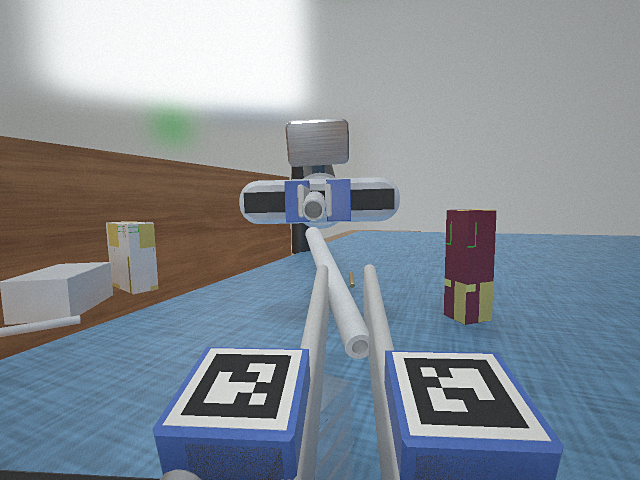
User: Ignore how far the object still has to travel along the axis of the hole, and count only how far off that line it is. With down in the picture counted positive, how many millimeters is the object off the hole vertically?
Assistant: 11.7 mm

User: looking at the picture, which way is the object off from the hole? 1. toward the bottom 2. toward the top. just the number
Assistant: 1

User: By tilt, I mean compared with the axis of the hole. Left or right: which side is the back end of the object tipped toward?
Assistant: Right

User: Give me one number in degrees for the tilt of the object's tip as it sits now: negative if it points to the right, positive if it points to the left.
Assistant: +10°

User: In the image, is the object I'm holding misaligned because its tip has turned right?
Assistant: No
